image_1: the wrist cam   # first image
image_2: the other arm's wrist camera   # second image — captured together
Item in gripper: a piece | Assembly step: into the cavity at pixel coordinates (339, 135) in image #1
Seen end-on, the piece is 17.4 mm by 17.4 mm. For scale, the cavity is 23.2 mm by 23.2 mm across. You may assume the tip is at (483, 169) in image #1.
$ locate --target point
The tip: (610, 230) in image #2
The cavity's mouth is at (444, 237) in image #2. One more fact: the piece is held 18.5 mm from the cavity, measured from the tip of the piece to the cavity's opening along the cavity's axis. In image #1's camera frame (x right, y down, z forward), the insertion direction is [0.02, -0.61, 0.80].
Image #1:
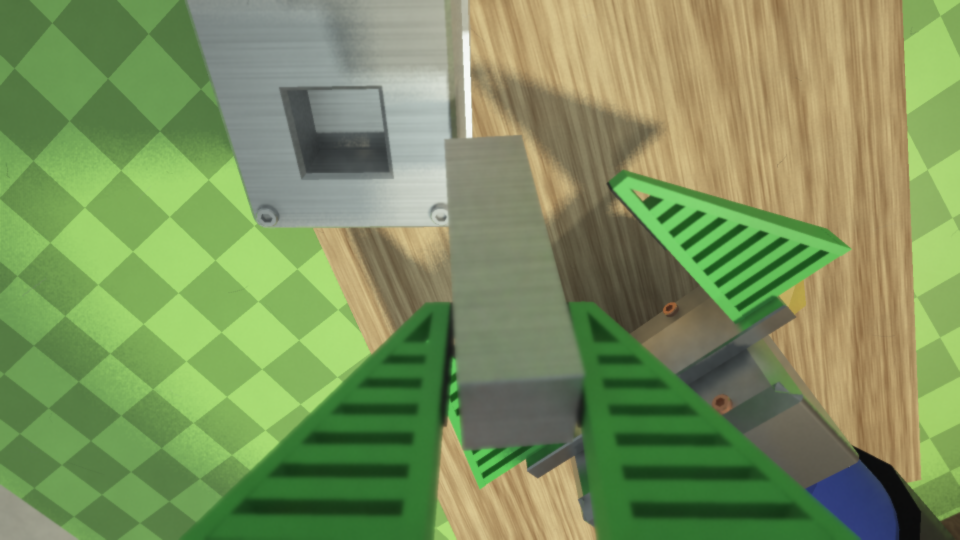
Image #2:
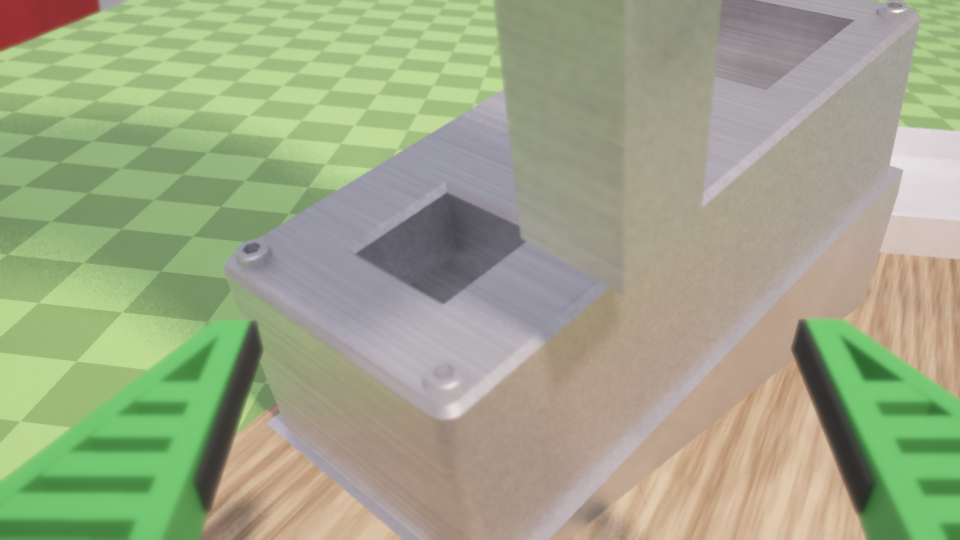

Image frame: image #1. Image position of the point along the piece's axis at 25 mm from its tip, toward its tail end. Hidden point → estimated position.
(493, 236)
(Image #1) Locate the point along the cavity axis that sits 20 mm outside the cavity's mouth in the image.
(320, 170)
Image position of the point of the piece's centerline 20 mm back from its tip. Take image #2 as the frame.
(609, 111)
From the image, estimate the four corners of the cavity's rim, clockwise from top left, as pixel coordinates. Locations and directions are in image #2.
(353, 247), (445, 186), (536, 227), (442, 298)
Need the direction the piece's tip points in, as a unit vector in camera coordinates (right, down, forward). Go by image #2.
[0.12, 0.68, 0.72]
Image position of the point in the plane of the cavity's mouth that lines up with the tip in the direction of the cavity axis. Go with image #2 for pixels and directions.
(613, 328)
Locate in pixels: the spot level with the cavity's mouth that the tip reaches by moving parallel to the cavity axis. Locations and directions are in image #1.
(484, 136)
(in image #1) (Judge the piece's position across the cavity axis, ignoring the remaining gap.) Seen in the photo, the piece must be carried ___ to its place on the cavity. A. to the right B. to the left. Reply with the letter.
B
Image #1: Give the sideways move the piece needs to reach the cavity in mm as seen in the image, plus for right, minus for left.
-36.0 mm
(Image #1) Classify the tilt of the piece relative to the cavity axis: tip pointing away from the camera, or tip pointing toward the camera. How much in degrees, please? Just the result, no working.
toward, 3°
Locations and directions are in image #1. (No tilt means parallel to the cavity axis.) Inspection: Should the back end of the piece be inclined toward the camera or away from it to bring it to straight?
The back end should be inclined 3° toward the camera.
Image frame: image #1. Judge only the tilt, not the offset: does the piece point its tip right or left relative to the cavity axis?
left
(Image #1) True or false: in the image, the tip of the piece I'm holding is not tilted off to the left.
False
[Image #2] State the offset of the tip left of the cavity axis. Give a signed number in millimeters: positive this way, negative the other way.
-25.7
